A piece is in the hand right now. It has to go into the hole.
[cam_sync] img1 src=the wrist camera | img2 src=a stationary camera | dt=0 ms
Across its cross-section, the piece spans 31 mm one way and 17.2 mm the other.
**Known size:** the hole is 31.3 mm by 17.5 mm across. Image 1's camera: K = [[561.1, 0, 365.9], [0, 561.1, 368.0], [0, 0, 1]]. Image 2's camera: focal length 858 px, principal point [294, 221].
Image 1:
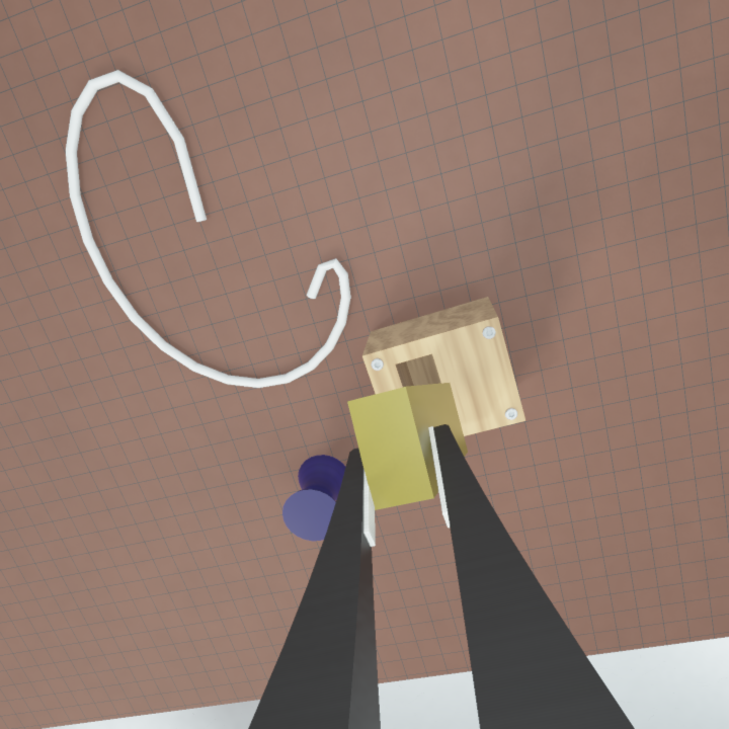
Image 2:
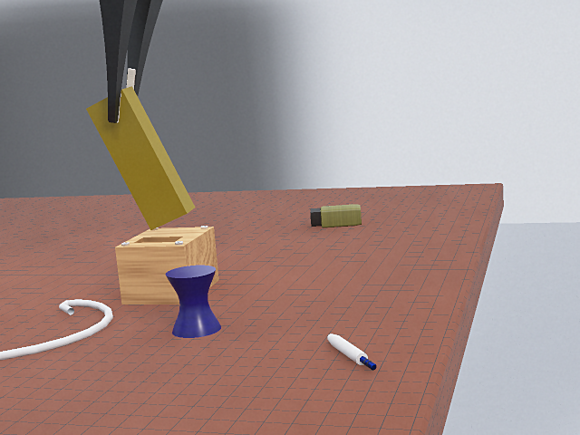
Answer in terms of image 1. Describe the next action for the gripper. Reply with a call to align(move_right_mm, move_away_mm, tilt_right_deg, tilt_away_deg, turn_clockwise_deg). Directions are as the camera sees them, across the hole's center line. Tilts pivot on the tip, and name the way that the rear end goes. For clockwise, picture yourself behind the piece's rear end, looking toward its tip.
align(-6.8, -9.5, 9, 20, 0)
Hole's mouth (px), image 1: [423, 390]
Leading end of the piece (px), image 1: [439, 421]
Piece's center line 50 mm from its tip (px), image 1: [419, 432]
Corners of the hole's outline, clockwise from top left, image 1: [395, 364], [432, 353], [451, 415], [415, 424]
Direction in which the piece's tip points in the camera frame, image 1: [0.27, 0.01, 0.96]
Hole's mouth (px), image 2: [158, 239]
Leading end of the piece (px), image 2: [173, 218]
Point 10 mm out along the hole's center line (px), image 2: [157, 225]
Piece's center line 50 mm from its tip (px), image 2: [140, 156]
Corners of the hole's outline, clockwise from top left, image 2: [133, 242], [143, 237], [183, 236], [174, 241]
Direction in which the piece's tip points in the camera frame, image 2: [0.45, 0.88, 0.15]
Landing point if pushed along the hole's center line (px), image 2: [175, 237]
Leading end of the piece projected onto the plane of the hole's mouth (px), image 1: [439, 408]
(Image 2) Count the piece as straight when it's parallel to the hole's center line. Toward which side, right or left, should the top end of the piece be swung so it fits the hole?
right
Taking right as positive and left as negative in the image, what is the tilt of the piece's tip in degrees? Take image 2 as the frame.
22°
